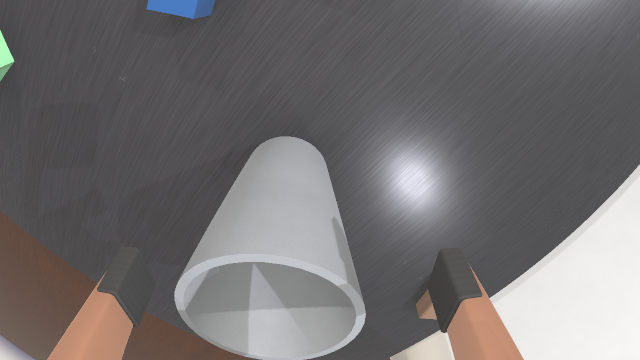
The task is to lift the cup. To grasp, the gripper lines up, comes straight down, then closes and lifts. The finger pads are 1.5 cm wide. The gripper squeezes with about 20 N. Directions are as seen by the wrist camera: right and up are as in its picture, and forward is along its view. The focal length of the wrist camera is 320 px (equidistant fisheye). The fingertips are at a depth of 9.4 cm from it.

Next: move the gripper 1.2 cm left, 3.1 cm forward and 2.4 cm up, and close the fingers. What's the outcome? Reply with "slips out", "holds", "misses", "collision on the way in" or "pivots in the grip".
slips out
